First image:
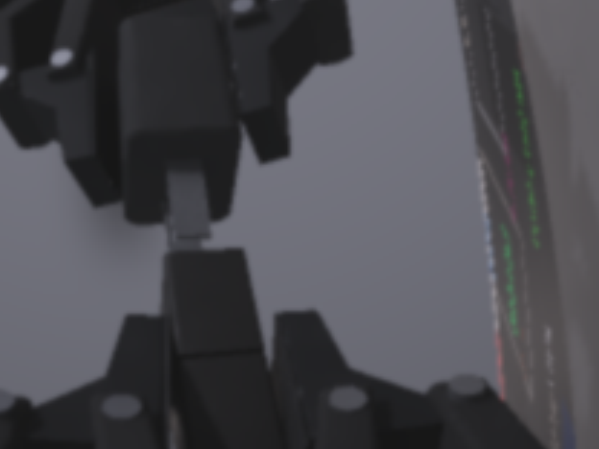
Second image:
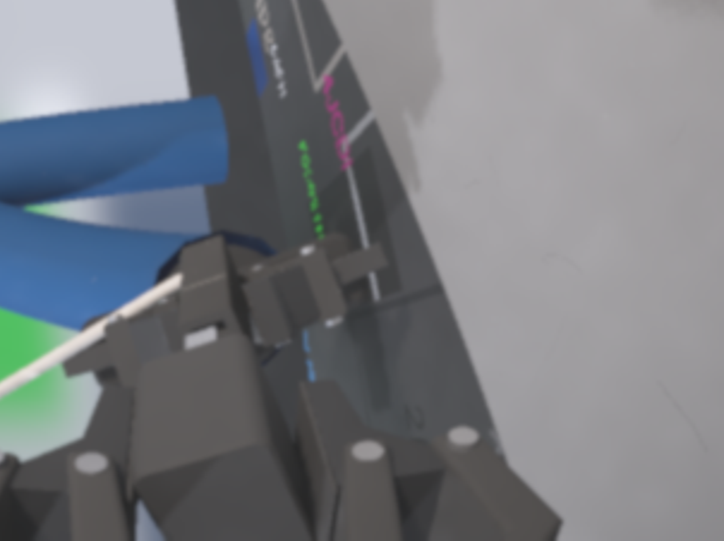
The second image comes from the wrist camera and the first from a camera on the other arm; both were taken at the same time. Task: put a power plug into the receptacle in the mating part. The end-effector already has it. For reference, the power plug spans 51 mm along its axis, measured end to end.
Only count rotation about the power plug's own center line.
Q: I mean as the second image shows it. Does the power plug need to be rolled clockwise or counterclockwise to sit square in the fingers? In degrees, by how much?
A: Clockwise, 20.8°
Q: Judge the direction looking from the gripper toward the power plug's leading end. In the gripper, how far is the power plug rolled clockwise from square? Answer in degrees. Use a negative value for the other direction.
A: -20.8
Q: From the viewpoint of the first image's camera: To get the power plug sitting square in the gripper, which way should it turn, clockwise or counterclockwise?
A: Counterclockwise
